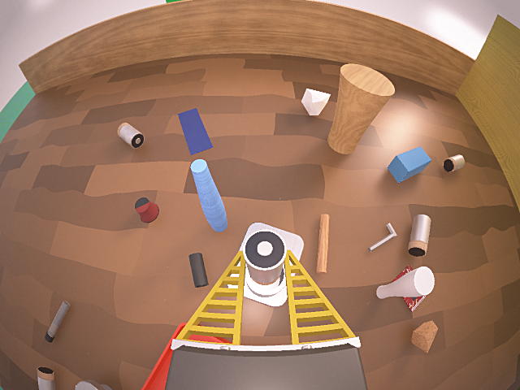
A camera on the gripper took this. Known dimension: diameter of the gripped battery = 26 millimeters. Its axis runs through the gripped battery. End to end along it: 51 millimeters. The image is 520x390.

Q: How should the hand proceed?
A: Swing the gripped battery's back end 3° to the right and 4° toward the bottom of the picture, pivoting on its leading end. Move the gripped battery 2.1 mm to the right and 1.6 mm toward the bottom of the picture. Then slide it straight in.
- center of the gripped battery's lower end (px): [265, 269]
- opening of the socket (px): [267, 273]
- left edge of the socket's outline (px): [249, 273]
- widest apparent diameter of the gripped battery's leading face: 33 px
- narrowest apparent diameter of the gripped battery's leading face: 31 px
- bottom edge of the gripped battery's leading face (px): [265, 285]
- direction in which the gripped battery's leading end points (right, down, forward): [0.02, 0.55, 0.84]
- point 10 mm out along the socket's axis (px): [267, 271]
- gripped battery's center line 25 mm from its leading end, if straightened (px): [266, 263]
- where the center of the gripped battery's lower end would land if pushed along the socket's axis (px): [264, 271]
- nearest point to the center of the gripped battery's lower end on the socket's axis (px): [267, 271]
